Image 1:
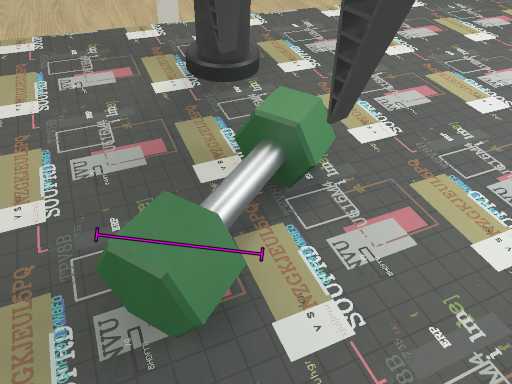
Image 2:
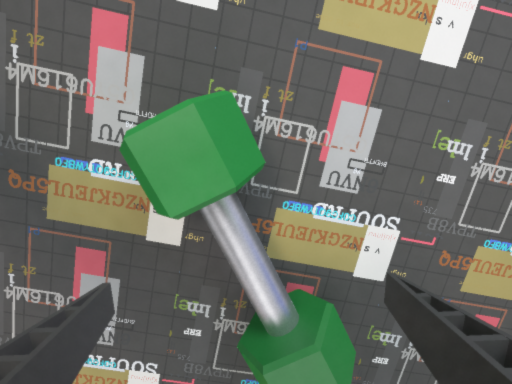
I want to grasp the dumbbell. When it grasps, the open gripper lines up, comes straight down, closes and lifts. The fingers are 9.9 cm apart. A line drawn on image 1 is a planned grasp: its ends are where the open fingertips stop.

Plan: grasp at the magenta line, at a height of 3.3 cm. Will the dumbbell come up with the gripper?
No
